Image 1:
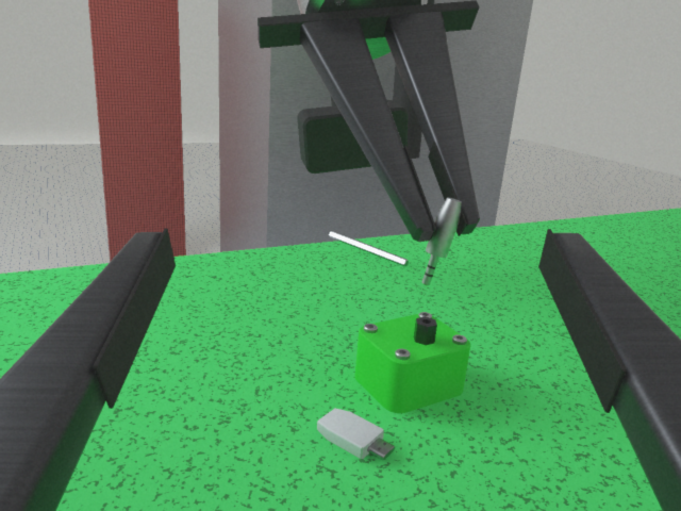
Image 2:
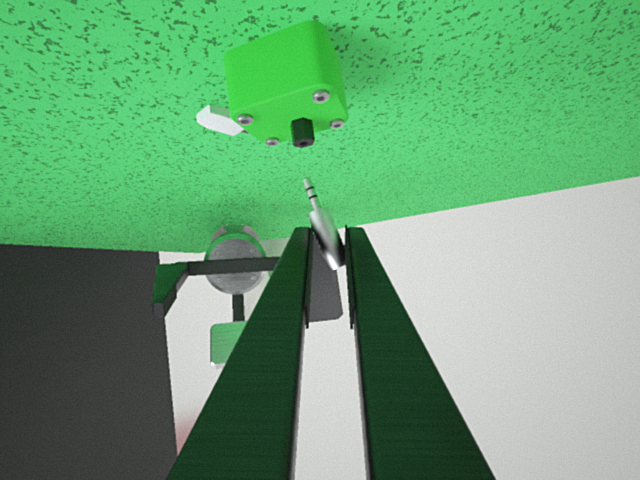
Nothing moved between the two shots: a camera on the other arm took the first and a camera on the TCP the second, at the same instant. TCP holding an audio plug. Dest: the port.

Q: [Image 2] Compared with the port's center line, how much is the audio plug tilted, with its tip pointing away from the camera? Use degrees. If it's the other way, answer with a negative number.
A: 0.8

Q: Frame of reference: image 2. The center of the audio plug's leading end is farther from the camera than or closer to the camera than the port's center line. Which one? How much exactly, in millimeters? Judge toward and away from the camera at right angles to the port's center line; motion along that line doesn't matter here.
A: 3 mm closer

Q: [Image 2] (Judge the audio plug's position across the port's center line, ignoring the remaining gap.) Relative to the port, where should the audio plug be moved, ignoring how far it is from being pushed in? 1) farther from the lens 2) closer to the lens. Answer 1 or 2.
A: 1

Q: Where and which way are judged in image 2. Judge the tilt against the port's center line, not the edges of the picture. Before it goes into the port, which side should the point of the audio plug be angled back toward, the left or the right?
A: It should be angled back toward the right.

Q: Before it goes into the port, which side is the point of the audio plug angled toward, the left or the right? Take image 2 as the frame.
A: It's angled toward the left.
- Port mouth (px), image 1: (426, 321)
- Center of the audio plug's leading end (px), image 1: (425, 284)
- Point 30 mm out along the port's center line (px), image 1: (435, 254)
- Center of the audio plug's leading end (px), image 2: (305, 178)
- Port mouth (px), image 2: (303, 143)
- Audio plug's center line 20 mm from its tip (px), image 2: (323, 225)
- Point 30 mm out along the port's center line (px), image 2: (314, 215)
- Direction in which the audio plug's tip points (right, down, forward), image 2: [-0.35, -0.93, 0.11]
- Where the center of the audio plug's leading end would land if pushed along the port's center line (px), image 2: (300, 140)
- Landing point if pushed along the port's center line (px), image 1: (421, 318)
